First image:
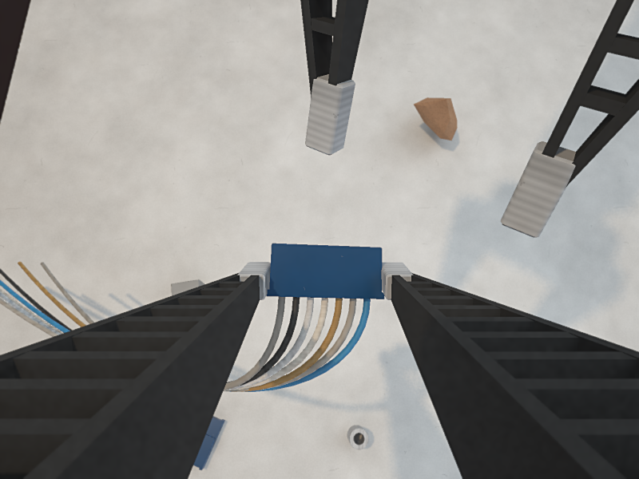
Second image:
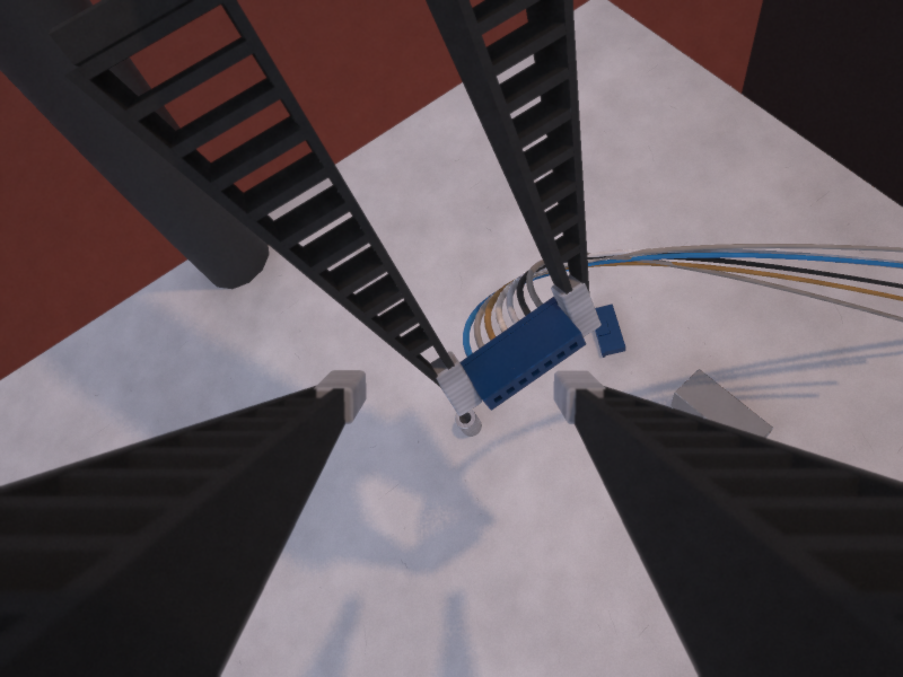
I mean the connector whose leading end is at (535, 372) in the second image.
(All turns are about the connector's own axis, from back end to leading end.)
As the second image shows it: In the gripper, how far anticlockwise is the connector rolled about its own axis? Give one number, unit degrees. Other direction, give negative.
6
